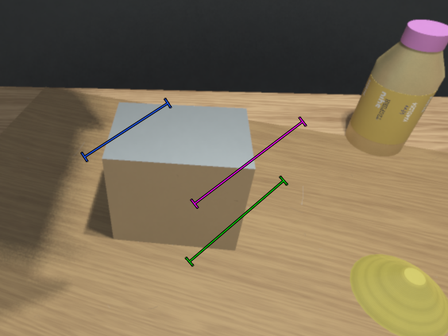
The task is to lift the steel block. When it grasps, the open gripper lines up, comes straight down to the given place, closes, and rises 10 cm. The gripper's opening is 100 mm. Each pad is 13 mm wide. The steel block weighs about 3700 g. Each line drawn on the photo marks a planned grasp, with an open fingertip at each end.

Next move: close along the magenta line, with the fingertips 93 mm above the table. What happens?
The fingers miss it, and close on air.
